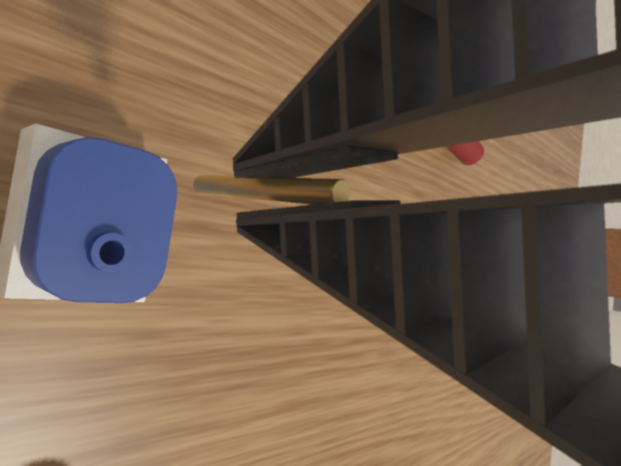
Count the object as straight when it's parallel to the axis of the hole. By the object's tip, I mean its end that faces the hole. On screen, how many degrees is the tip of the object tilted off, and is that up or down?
3°, up
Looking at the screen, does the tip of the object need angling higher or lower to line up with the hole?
Lower
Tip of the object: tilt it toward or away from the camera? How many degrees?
Toward, 2°
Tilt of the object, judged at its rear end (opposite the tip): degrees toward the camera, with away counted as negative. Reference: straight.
2°
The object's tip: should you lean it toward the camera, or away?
toward
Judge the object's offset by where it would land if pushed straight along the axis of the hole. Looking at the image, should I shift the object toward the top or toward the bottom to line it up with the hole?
Shift it toward the bottom of the image.
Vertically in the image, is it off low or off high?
High
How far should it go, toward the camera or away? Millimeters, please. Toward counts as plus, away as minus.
+15.4 mm
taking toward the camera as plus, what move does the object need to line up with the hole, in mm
+15.4 mm
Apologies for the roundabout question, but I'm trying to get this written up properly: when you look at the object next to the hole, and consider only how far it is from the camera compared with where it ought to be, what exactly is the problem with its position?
It's too far from the camera
